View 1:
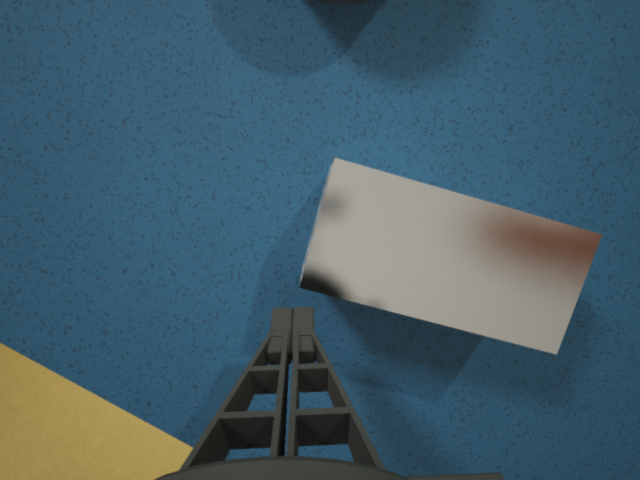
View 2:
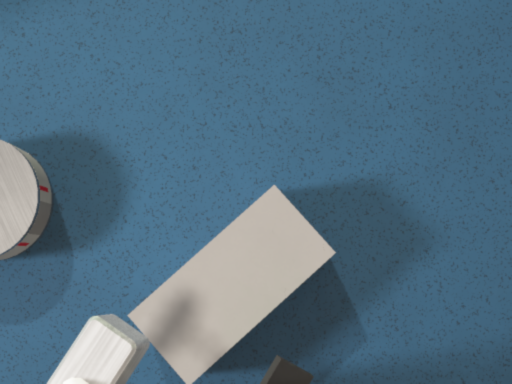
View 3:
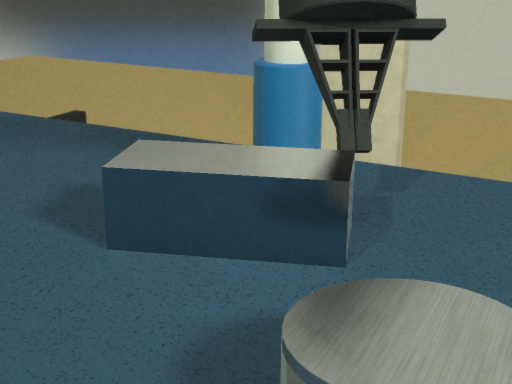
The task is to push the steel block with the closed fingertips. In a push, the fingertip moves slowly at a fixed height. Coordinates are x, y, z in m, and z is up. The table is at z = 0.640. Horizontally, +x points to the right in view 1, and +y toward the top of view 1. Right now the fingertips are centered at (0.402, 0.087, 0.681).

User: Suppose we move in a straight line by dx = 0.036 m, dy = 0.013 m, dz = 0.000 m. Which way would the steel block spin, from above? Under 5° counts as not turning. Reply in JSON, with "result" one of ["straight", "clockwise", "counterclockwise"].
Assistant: {"result": "clockwise"}

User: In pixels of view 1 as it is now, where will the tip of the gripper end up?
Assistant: (370, 285)

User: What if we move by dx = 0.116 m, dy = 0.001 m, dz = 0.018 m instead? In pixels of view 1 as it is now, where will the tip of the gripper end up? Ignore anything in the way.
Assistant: (566, 323)

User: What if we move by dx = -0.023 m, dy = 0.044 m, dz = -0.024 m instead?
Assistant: (252, 218)
